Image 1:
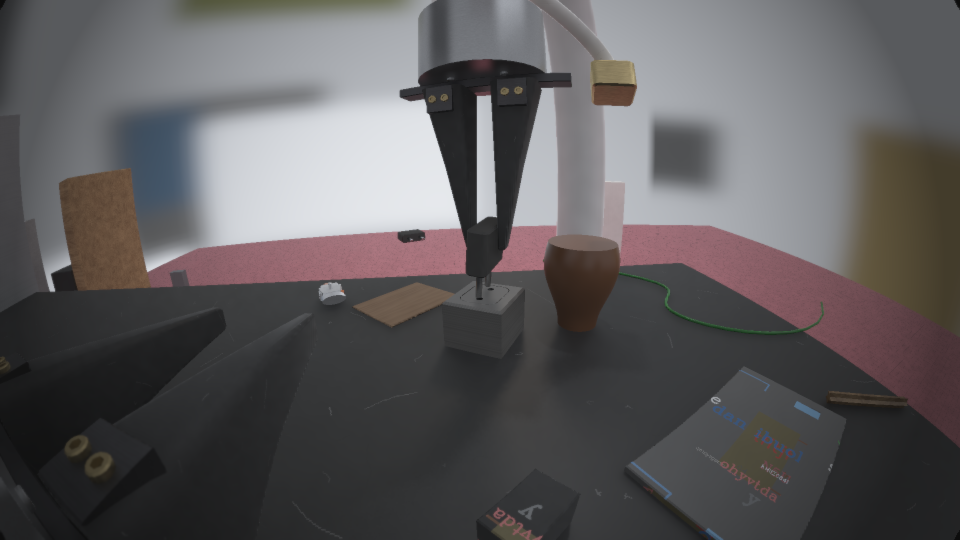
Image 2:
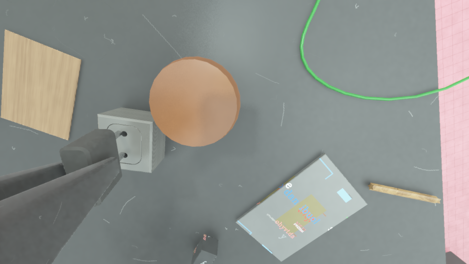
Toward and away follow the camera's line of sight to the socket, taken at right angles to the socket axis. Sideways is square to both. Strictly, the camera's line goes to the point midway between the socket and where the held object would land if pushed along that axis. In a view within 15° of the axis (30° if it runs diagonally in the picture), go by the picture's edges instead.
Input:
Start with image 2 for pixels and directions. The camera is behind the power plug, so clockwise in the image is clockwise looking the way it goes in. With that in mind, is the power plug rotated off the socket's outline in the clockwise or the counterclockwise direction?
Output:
It's rotated off in the counterclockwise direction.

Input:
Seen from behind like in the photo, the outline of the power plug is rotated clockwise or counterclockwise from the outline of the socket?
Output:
counterclockwise

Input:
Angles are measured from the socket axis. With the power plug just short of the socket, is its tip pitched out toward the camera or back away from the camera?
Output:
Back away from the camera

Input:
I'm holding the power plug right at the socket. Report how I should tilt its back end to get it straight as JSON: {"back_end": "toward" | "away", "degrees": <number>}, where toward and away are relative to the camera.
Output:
{"back_end": "away", "degrees": 3}

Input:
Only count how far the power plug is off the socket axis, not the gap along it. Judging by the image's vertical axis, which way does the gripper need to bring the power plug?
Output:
Down

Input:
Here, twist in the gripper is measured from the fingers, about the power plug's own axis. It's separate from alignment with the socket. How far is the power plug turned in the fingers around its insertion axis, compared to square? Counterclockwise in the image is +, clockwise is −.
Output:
-4°

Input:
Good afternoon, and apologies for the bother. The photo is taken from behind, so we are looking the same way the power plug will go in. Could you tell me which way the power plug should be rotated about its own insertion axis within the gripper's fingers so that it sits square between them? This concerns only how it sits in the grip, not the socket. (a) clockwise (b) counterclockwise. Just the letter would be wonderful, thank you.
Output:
b

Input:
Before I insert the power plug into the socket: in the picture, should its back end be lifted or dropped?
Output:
Lifted

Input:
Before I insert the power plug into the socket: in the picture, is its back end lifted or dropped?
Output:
Dropped
